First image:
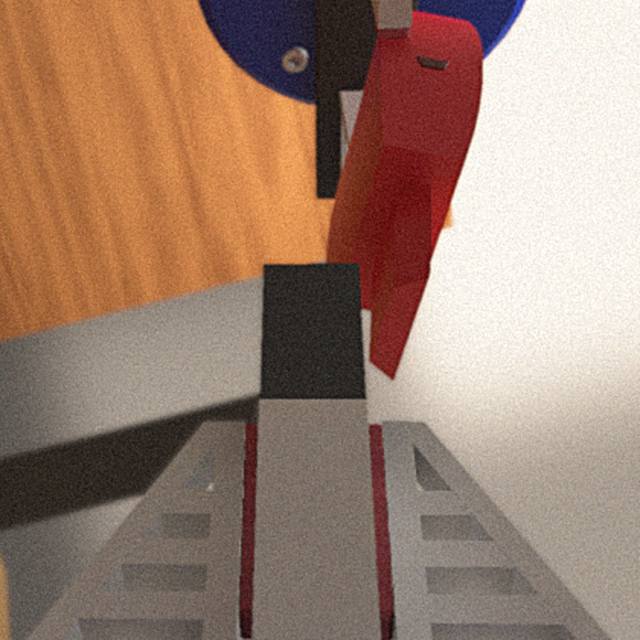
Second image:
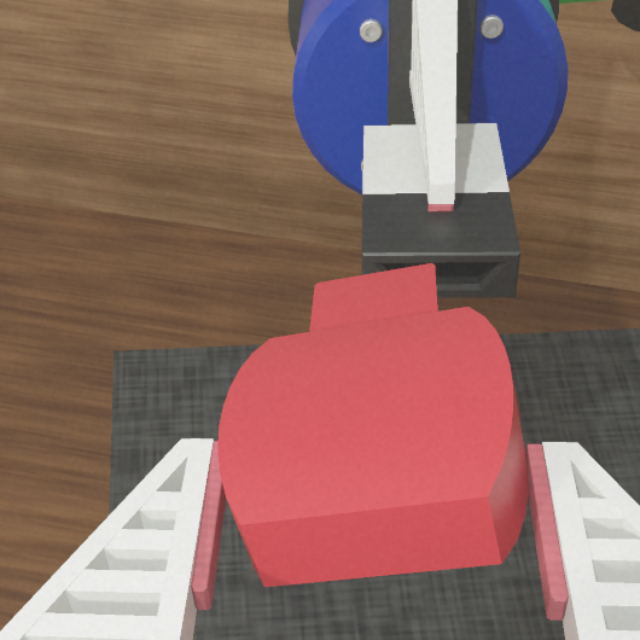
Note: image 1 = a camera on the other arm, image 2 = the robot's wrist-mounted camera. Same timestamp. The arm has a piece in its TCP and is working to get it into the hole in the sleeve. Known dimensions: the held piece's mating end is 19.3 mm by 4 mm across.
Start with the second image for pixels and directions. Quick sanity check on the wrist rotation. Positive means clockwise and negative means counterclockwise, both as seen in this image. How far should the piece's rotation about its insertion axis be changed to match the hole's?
12°

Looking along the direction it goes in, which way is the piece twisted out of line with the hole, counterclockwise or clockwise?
It's twisted 12° counterclockwise out of line.

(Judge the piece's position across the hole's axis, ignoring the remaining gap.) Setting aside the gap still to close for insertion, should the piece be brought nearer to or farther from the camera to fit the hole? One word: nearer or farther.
farther

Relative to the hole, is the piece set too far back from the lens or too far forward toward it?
Too far forward toward the lens, 11 mm.

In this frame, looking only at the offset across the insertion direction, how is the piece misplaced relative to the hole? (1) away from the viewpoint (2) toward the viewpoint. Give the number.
2

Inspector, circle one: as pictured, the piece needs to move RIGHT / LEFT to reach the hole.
Right

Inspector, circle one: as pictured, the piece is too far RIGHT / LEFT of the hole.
Left

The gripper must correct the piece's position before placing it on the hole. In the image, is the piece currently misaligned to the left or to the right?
To the left

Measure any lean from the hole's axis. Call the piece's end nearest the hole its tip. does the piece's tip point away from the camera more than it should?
yes
